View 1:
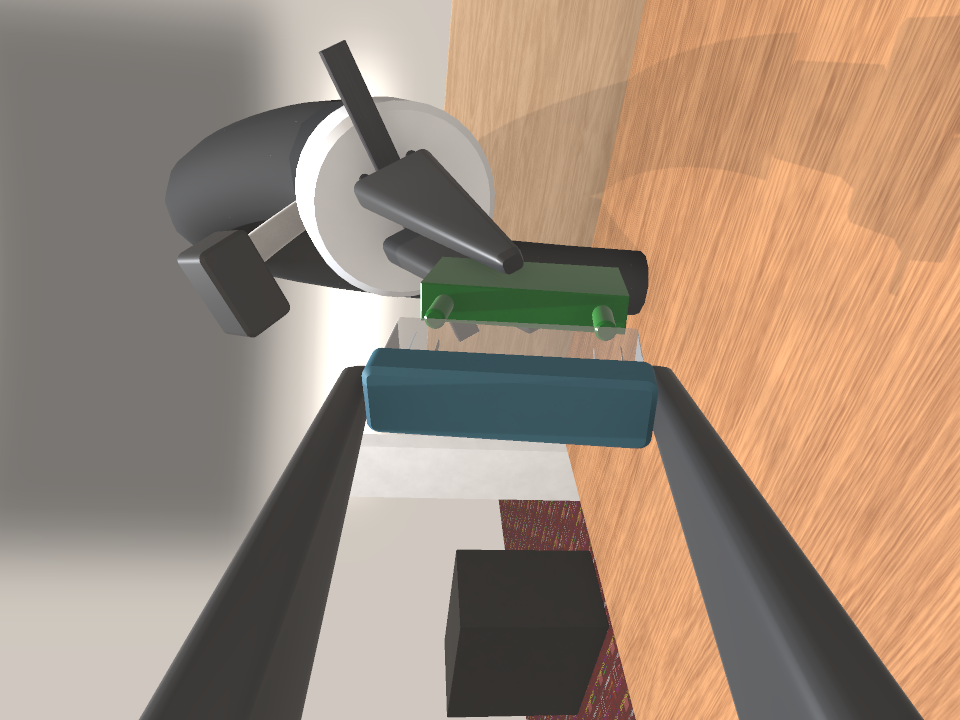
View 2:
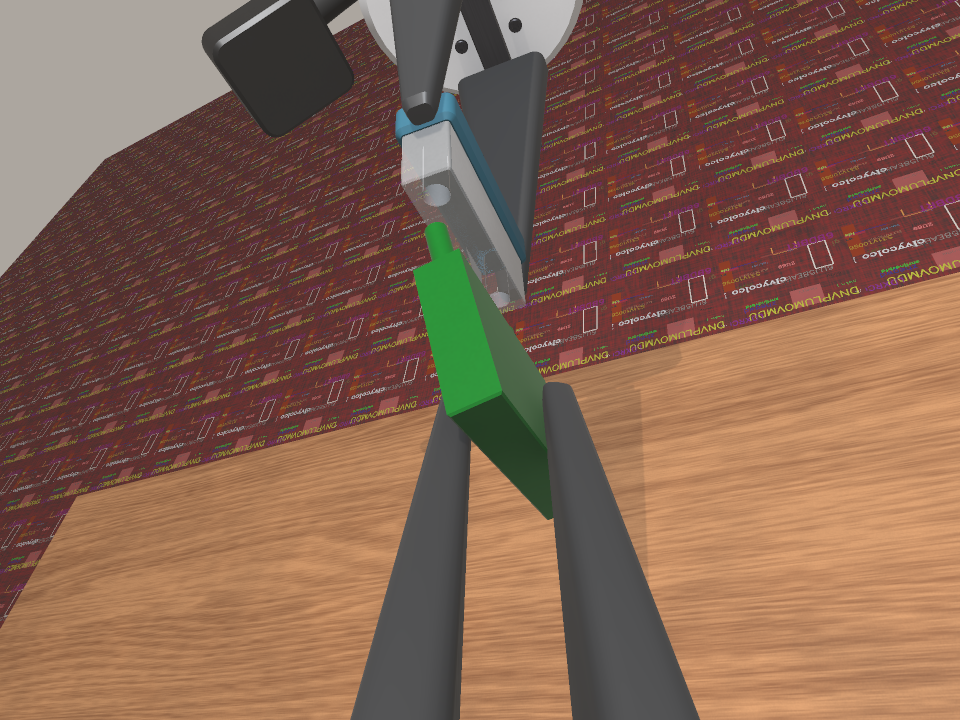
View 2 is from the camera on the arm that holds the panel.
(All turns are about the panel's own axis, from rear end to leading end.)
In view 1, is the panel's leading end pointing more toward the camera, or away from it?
toward
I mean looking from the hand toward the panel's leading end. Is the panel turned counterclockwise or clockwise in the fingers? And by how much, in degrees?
23 degrees counterclockwise
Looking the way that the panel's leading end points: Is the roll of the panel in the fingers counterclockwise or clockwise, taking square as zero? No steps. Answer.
counterclockwise
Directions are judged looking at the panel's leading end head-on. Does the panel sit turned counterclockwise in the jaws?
no
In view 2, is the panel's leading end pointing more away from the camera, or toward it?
away
